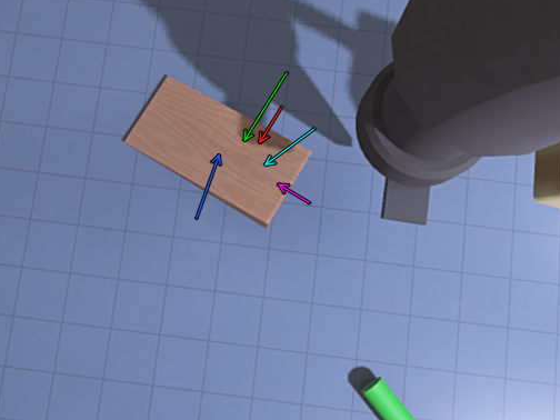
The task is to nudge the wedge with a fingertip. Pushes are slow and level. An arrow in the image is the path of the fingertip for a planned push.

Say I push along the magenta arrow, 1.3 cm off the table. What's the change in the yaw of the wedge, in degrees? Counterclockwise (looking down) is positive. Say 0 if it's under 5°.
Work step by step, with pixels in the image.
The push goes from (309, 202) to (278, 184).
In the image, it goes mostly left.
The center of mass is at (234, 159).
The push's line passes through the center of mass.
Pushing left, through the center of mass, slides it with almost no turn.
Answer: 0
